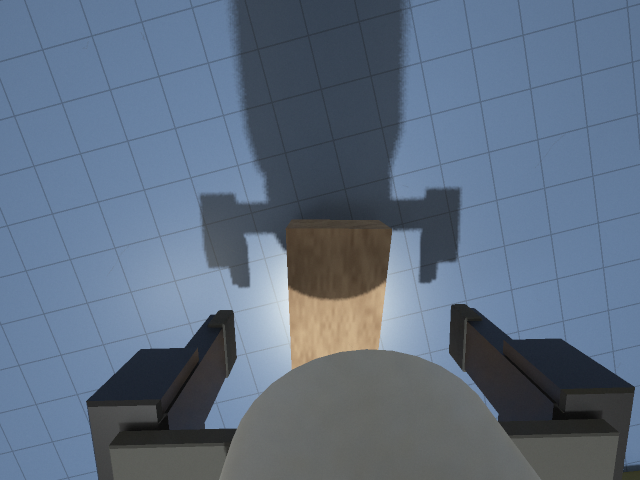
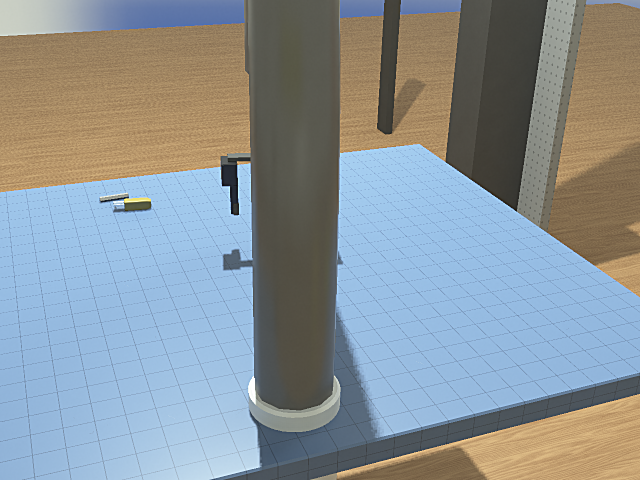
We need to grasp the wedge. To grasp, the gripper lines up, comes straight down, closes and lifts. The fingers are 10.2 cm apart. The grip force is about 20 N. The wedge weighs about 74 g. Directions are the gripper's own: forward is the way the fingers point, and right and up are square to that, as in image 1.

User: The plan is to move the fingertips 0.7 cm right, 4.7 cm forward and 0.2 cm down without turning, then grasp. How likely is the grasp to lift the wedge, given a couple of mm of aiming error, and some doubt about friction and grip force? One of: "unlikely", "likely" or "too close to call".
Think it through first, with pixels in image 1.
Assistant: Open fingertips: (265, 303) and (431, 299)
Their height above the table: 0.5 cm
Way in: clear.
The fingers overlap it by 2.1 cm from their tips.
Width at the pads: 5.2 cm
Once gripped, the pads press on it head-on.
Weight: about 74 g
Center of mass: (335, 290), 1.0 cm horizontally from the middle of where it's gripped
The pads can hold that.
Answer: likely

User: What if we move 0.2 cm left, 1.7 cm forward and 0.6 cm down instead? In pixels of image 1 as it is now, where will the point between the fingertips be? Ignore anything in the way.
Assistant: (337, 329)

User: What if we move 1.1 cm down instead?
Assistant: (342, 353)
